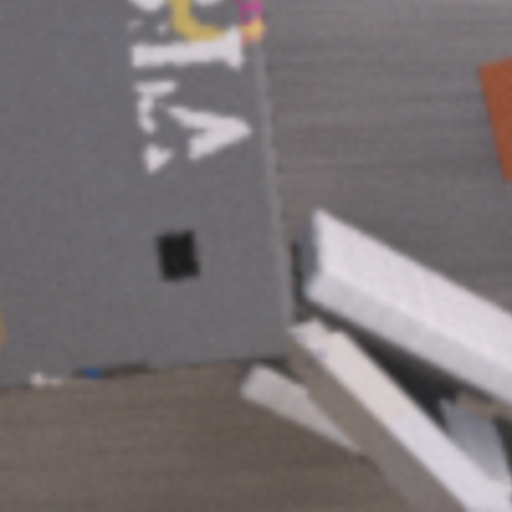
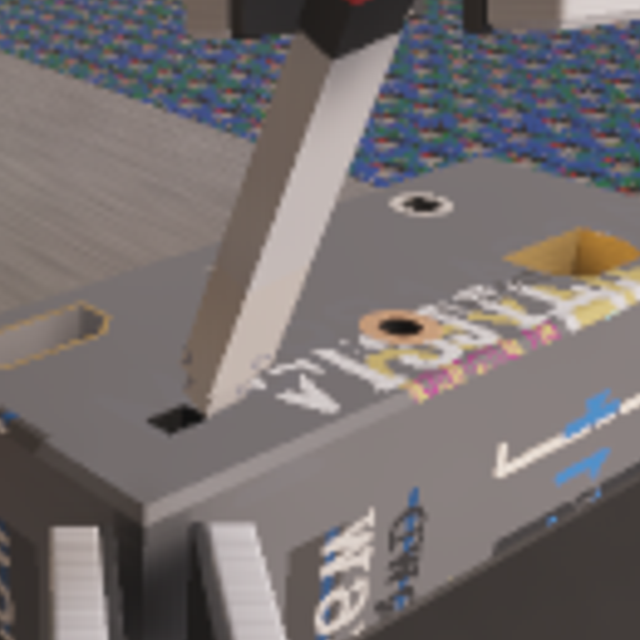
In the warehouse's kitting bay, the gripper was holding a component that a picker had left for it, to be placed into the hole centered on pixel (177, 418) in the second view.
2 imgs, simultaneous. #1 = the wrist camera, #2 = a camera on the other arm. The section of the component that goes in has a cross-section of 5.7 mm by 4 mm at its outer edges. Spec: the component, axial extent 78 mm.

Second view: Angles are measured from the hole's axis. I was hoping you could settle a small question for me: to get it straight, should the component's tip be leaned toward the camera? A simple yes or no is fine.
Yes
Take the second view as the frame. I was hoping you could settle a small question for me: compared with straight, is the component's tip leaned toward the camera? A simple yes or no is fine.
No
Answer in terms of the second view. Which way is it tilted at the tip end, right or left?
left
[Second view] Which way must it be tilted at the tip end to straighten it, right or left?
right
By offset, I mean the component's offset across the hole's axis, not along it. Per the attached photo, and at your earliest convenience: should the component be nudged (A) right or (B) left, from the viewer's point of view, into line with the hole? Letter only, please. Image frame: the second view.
B
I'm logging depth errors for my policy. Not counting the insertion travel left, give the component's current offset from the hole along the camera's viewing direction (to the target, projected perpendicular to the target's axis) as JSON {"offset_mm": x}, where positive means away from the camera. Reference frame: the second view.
{"offset_mm": -15.9}
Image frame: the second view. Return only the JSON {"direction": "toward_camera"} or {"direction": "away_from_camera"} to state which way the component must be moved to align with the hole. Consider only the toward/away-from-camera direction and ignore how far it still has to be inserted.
{"direction": "away_from_camera"}
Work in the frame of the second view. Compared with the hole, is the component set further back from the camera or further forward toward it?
Further forward
